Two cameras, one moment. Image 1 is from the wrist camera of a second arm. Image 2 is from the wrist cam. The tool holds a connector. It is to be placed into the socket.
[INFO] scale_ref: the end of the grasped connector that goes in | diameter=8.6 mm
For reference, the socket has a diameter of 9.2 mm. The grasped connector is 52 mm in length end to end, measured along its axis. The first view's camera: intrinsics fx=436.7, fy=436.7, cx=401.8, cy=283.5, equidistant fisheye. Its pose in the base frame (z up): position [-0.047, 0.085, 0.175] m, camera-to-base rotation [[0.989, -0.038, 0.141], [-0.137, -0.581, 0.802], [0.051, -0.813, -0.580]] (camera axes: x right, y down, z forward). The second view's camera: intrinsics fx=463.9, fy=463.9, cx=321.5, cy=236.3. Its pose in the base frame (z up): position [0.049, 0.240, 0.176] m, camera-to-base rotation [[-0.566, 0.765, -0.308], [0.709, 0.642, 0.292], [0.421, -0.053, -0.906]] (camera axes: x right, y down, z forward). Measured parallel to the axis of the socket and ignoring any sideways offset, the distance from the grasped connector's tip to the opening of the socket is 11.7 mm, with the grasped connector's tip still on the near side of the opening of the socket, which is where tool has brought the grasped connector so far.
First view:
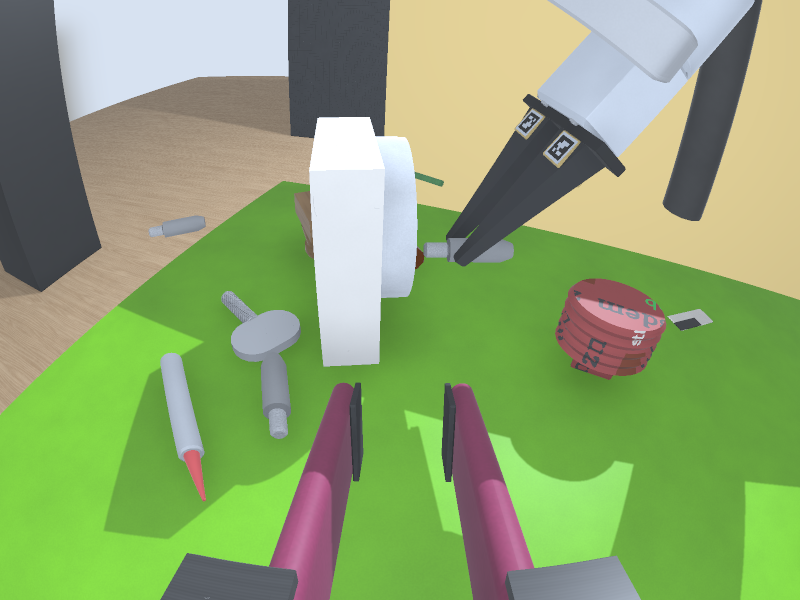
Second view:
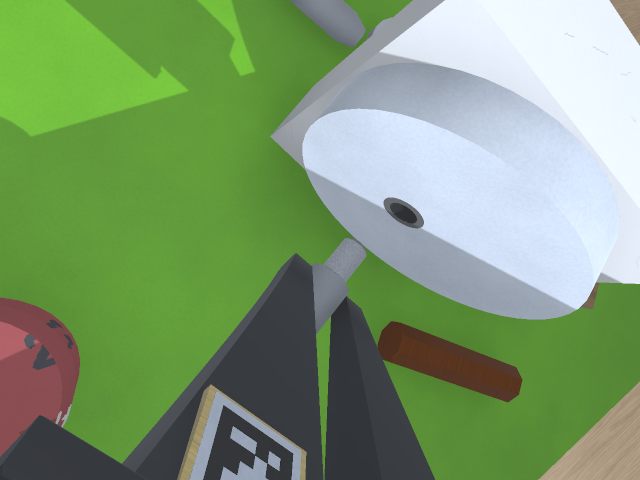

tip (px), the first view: (423, 249)
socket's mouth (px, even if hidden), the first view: (404, 228)
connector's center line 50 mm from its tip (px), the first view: (508, 250)
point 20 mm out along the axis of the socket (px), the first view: (440, 228)
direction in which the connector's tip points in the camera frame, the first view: [-1.00, 0.01, -0.08]
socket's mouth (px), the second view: (403, 213)
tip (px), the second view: (357, 244)
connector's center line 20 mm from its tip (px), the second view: (318, 293)
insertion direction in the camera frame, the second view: [0.57, -0.77, 0.31]
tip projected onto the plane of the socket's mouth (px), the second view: (377, 216)
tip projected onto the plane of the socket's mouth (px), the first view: (403, 250)
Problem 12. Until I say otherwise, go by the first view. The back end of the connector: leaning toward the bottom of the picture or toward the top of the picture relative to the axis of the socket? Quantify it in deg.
down, 1°
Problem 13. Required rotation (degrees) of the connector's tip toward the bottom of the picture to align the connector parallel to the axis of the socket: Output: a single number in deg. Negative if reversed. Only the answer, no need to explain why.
1
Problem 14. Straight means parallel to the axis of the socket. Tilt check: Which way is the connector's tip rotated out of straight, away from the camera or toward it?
The tip is rotated 4° away from the camera.
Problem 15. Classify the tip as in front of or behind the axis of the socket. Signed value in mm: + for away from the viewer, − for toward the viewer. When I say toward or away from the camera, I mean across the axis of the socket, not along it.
6
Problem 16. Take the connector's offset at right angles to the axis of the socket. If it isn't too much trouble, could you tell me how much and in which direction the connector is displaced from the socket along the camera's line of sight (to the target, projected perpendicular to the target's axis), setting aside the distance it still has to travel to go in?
6 mm away from the camera
